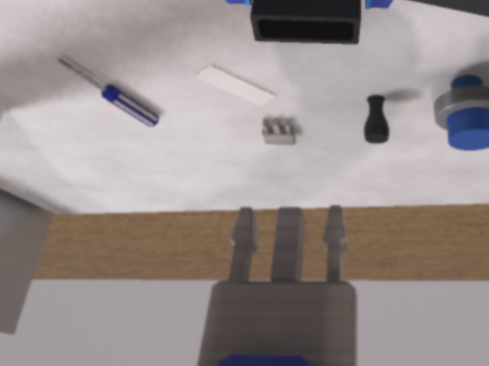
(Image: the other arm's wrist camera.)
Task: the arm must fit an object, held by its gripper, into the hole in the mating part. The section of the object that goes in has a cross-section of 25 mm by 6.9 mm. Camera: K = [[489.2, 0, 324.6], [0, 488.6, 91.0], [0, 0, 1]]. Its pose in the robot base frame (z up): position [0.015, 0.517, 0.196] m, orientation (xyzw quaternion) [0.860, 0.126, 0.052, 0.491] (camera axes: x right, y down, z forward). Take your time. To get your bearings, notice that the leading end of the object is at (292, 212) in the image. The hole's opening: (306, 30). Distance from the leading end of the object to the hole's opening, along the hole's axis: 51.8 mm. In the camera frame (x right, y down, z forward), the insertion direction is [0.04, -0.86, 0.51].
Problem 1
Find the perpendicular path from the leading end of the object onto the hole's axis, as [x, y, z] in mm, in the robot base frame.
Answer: [0.0, -0.1, 0.0]
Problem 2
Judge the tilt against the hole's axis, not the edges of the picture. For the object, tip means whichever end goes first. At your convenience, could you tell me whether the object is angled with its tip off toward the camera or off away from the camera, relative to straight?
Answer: Away
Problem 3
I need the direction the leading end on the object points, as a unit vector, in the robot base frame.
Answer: [0.05, -0.15, -0.99]
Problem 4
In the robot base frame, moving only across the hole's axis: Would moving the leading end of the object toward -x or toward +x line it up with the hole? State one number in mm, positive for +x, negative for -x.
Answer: 0
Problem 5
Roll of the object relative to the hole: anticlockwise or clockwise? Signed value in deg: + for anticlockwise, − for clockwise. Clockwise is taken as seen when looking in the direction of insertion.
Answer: +7.7
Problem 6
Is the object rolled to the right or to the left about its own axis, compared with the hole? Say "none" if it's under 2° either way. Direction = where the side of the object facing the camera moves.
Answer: Left
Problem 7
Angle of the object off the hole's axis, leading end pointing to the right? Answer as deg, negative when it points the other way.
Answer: +1.2
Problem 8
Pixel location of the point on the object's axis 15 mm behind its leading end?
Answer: (286, 280)
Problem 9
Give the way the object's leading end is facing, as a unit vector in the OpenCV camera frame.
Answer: [0.05, -0.77, 0.64]
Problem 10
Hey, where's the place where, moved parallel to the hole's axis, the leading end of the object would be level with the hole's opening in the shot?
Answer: (305, 30)
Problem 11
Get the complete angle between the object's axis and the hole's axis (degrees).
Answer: 9.1°
